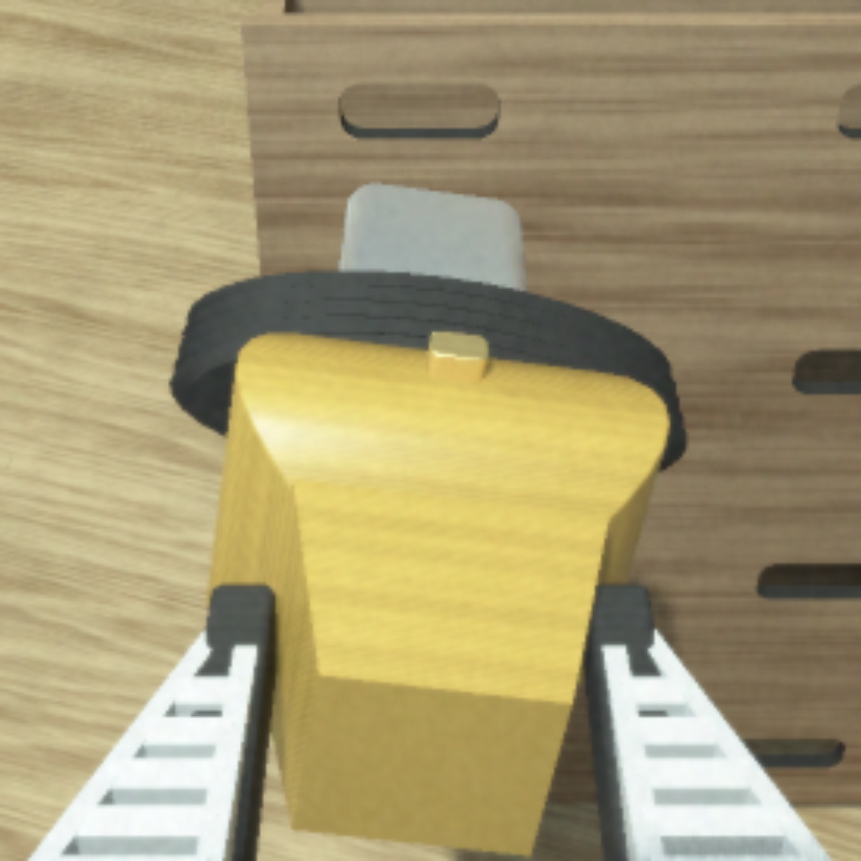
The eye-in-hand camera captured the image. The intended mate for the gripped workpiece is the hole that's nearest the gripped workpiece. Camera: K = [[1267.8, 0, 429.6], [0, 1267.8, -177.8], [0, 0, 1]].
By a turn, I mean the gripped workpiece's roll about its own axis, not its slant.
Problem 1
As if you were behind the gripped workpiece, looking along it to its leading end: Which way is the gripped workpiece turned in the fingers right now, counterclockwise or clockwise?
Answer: Clockwise
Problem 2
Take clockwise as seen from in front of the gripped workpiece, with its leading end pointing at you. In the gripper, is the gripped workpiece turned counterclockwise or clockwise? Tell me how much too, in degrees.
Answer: 9° counterclockwise
